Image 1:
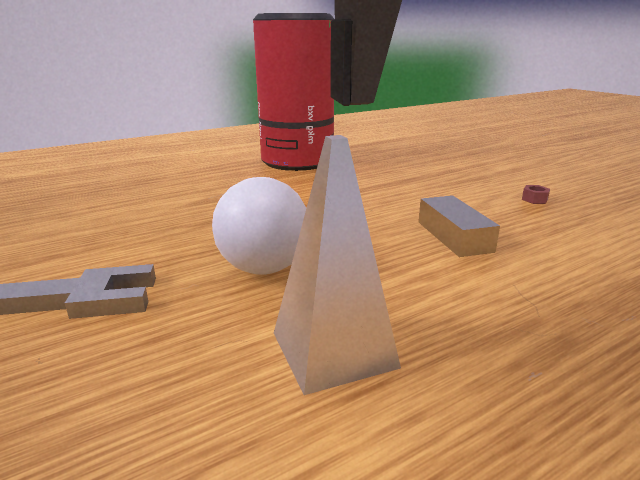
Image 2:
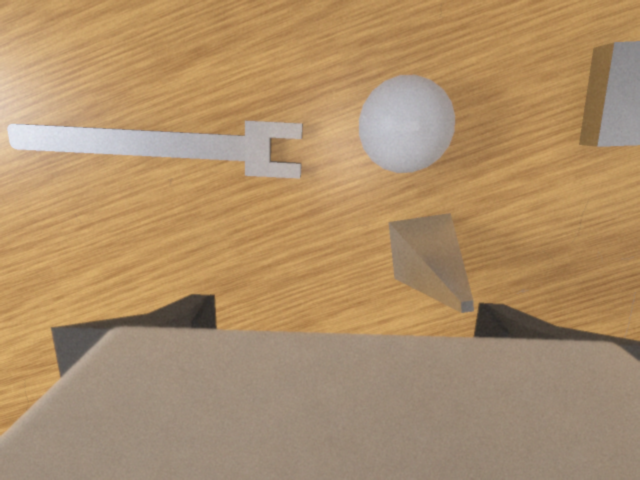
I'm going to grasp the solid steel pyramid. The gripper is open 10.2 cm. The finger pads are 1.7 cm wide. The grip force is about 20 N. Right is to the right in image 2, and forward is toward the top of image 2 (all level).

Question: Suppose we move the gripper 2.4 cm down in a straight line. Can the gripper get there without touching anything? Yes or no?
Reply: No
